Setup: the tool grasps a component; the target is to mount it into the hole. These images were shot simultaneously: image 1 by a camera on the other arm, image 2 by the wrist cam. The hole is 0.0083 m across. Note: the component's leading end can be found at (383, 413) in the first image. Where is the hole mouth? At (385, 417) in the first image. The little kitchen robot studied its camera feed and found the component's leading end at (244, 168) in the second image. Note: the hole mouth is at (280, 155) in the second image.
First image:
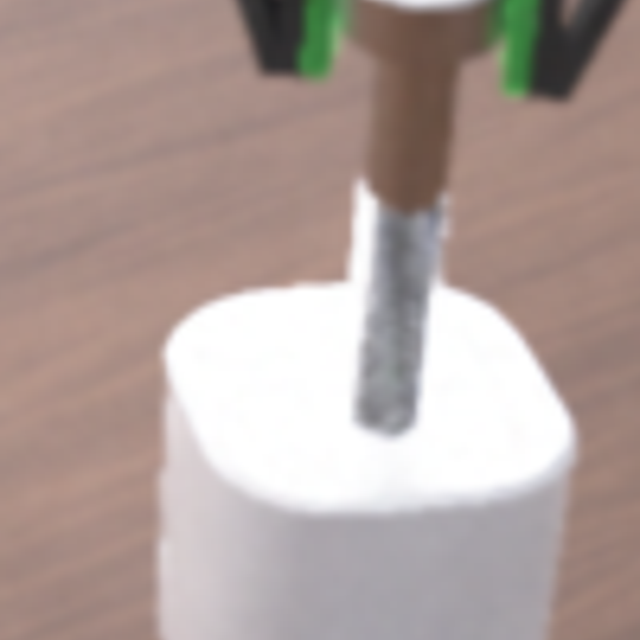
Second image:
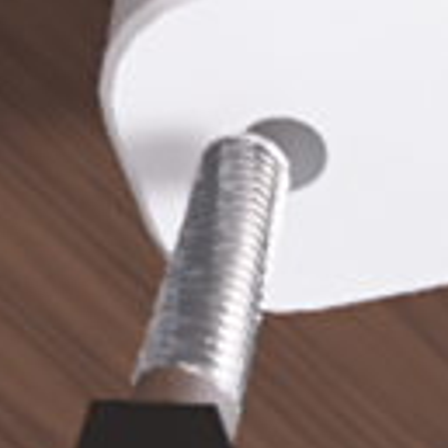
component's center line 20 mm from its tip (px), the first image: (399, 251)
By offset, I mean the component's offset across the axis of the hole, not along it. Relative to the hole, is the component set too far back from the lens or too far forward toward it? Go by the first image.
Too far forward toward the lens, 3.1 mm.
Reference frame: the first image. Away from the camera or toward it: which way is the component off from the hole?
toward
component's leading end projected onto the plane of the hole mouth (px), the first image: (381, 434)
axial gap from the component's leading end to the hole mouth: 2.5 mm
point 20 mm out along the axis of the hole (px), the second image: (282, 320)
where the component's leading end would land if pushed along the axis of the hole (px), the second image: (245, 150)
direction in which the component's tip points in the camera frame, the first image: [-0.01, 0.70, 0.71]
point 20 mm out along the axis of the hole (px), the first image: (402, 242)
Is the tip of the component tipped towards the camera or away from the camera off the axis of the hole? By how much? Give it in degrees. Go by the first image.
8° away
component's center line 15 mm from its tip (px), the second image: (213, 287)
